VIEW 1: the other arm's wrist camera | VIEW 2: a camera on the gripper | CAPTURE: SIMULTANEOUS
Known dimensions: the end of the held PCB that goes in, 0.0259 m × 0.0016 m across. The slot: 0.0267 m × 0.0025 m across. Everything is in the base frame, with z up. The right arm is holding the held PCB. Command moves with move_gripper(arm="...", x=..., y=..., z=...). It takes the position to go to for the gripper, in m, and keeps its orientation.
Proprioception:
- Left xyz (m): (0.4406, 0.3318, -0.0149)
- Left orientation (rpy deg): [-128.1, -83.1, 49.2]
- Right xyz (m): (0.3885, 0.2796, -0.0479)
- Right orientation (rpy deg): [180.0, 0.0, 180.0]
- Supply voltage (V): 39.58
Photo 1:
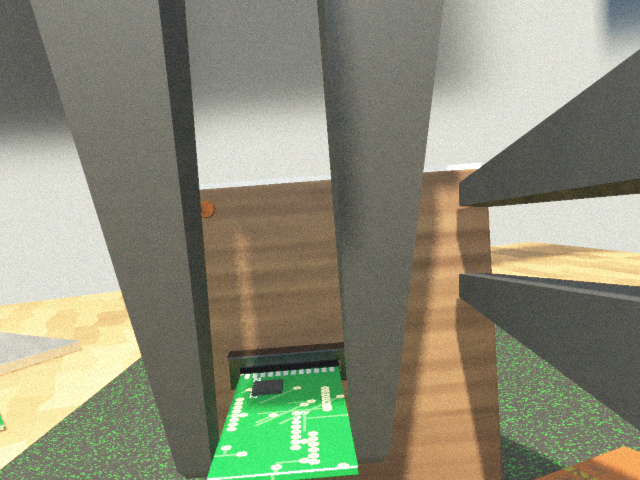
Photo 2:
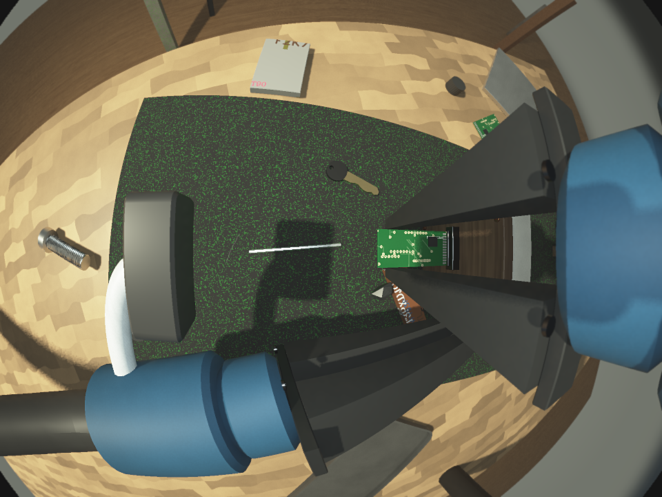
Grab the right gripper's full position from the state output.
(0.3885, 0.2796, -0.0479)
